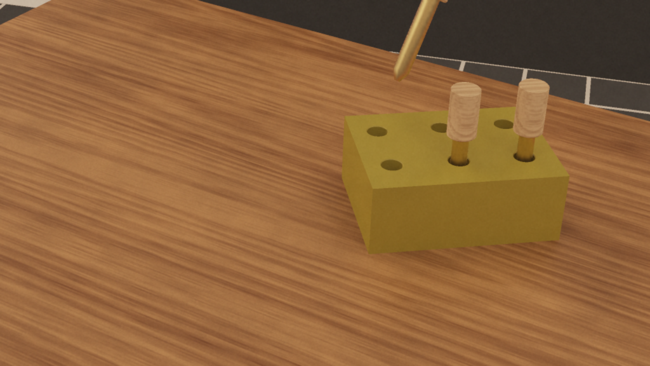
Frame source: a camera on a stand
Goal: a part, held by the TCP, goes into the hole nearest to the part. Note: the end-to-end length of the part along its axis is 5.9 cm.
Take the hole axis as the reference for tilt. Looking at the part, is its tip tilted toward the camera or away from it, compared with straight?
toward

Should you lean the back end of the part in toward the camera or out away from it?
toward

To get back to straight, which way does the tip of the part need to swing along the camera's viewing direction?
Away from the camera

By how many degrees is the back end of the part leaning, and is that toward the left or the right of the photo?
19°, toward the right.

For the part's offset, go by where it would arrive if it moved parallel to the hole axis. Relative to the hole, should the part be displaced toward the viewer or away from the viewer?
Toward the viewer

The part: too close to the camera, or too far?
Too far
